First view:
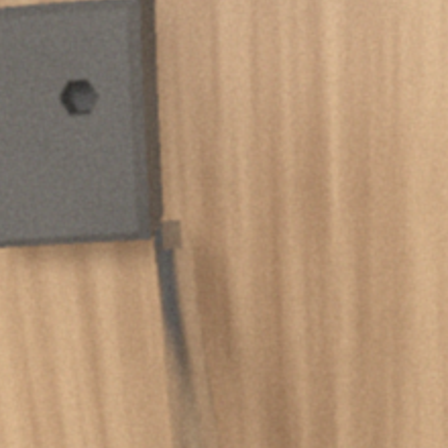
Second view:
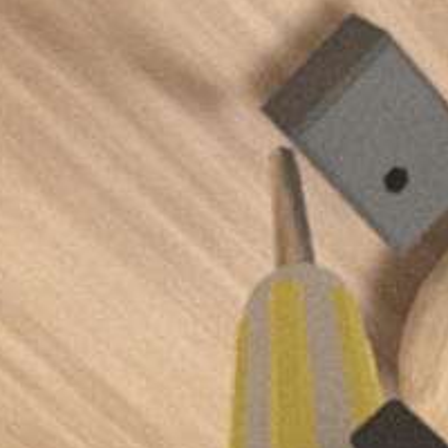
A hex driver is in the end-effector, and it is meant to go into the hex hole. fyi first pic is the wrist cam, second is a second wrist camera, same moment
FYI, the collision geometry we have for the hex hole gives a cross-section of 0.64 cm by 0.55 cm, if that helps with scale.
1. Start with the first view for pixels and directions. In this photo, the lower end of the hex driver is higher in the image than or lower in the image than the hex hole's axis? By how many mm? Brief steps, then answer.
Leading end at (171, 233), hex hole at (78, 98)
Gap along the axis ≈ 0.9 mm
Pushed straight in, it lands at (171, 231)
Its miss has a component of 140.0 px down in the image
Scale that way ≈ 6.07 px/mm
Offset = 140.0 / 6.07 = 23.1 mm
So: lower, 23.1 mm

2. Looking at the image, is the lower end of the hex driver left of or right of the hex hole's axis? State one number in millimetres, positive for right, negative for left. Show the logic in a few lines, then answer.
Leading end at (171, 233), hex hole at (78, 98)
Gap along the axis ≈ 0.9 mm
Pushed straight in, it lands at (171, 231)
Its miss has a component of 84.2 px right
Scale that way ≈ 6.07 px/mm
Offset = 84.2 / 6.07 = 13.9 mm
So: 13.9

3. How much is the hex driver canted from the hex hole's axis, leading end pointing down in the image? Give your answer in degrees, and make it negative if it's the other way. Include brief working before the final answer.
Leading end at (171, 233)
50 mm back along its center line: (194, 429)
If it were straight, that would be at (125, 334)
The difference has a component of 105.8 px down in the image
At about 7.74 px/mm, that's 105.8 / 7.74 = 13.7 mm
Its rear end leans asin(13.7 / 50) = 16° that way, so its leading end points up in the image
So: -16

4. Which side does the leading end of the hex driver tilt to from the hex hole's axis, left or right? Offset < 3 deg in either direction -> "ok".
left

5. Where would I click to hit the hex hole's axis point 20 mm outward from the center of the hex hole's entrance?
(50, 113)

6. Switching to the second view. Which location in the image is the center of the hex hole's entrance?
(396, 180)

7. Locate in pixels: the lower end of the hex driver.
(282, 159)

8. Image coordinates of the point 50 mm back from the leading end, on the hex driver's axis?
(291, 232)

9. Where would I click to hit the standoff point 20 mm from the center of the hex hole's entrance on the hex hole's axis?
(437, 214)

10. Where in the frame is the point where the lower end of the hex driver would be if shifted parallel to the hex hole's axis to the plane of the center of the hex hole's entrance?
(281, 158)
